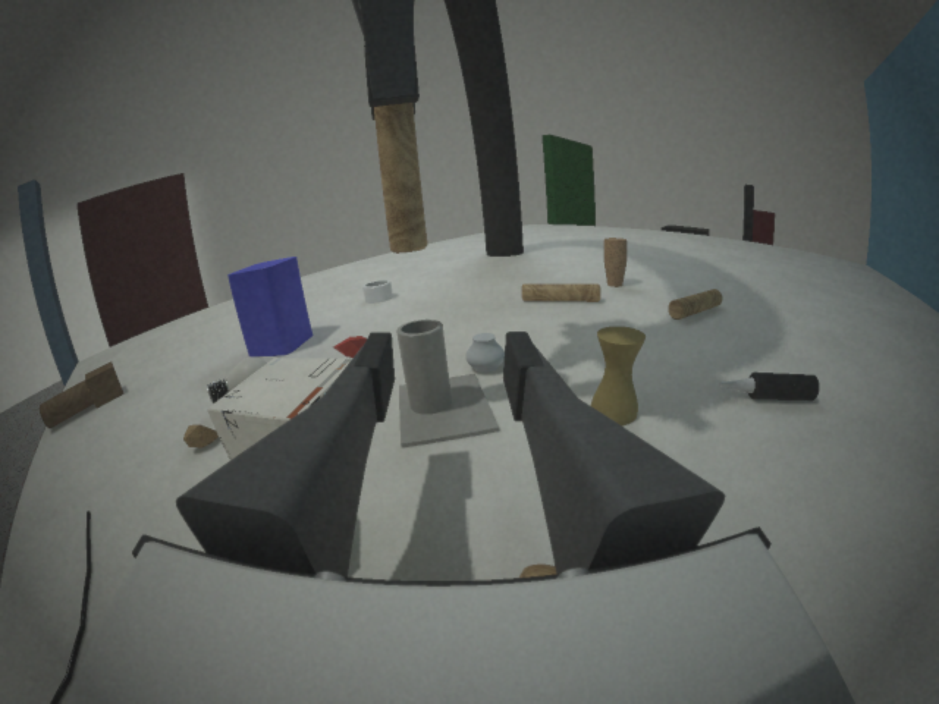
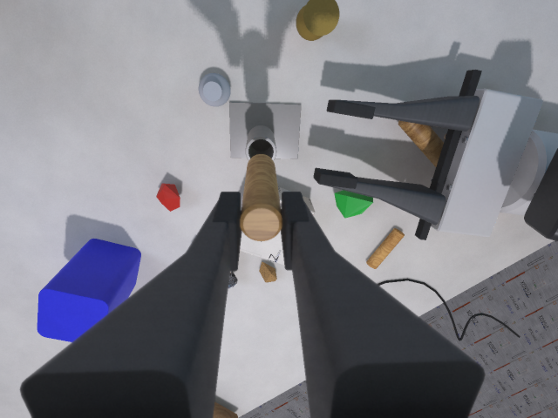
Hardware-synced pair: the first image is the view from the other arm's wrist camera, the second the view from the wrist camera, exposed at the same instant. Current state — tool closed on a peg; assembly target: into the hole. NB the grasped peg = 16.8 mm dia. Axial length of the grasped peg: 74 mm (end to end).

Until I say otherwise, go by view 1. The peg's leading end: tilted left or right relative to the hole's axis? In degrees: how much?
0°
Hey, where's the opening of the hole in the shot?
(419, 326)
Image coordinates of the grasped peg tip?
(409, 250)
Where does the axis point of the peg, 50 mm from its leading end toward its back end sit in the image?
(396, 139)
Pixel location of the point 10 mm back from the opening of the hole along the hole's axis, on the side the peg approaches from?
(416, 306)
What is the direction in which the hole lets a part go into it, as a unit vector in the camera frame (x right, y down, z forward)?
[0.09, 0.91, 0.40]
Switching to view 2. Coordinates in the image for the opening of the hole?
(261, 151)
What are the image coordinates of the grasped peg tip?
(261, 167)
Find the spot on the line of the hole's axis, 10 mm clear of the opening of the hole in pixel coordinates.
(261, 155)
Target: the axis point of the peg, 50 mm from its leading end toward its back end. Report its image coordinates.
(261, 200)
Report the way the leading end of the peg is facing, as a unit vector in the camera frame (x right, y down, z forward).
[-0.05, -0.42, 0.91]
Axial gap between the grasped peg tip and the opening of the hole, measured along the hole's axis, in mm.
36 mm
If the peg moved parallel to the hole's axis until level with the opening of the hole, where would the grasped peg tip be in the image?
(261, 151)
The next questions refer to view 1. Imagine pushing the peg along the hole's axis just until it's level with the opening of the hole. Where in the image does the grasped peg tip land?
(419, 326)
